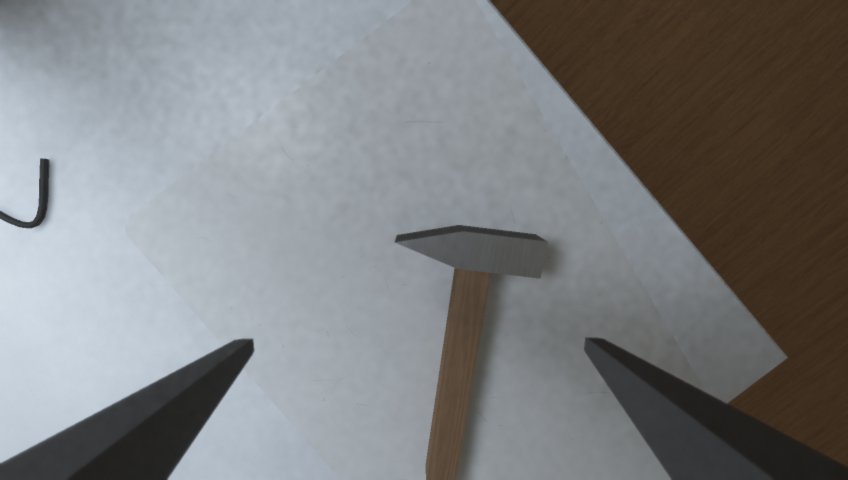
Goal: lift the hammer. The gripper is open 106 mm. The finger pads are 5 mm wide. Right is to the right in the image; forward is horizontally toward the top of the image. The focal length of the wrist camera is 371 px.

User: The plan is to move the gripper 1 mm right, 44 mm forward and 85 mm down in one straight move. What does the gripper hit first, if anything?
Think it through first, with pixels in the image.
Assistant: Path of the gripper's tip: [420, 344] to [422, 187]
Height above the table: 122 mm to 37 mm
Nothing is in the way.
Answer: Nothing

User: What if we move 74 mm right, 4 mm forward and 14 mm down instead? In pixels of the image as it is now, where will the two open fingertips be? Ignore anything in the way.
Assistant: [479, 313] and [773, 312]

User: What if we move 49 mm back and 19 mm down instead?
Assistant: [286, 435] and [552, 433]

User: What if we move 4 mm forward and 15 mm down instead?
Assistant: [271, 313] and [567, 313]

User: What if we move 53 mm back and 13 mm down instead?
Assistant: [282, 455] and [557, 454]

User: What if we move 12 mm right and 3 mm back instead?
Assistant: [292, 352] and [620, 351]

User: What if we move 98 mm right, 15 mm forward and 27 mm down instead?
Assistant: [537, 272] and [809, 272]

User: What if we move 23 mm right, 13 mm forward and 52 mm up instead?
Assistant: [247, 417] and [841, 414]

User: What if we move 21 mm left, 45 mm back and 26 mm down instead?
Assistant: [240, 414] and [496, 412]
